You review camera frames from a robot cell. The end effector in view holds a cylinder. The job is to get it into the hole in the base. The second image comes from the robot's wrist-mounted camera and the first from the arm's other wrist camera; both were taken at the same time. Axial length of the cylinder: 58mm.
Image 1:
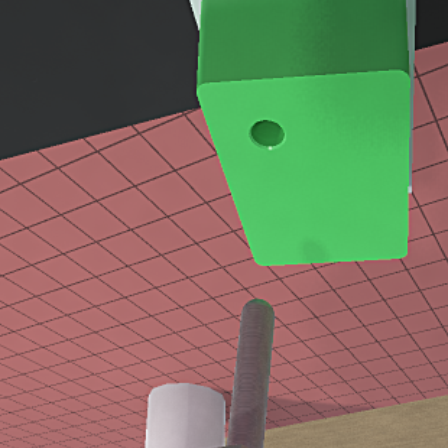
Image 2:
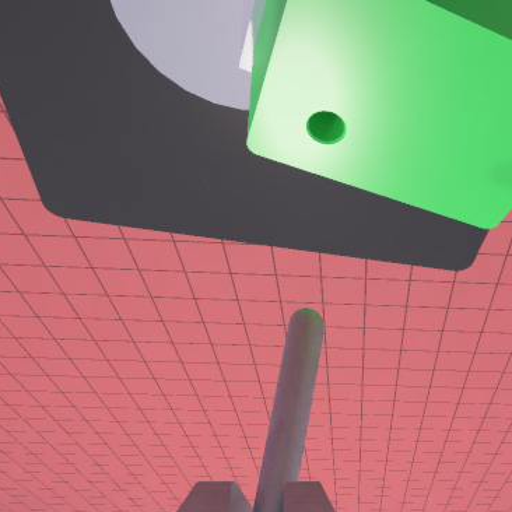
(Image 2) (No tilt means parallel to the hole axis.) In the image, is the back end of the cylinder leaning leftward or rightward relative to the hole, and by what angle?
Leftward, 7°
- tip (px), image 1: [259, 302]
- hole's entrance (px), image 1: [267, 135]
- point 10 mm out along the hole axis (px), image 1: [267, 175]
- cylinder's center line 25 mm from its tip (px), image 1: [248, 417]
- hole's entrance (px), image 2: [326, 128]
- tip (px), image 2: [309, 311]
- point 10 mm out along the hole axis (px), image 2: [324, 170]
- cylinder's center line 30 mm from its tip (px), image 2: [281, 466]
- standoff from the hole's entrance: 40.9 mm
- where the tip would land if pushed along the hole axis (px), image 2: [316, 127]
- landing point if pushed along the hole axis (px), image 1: [263, 128]
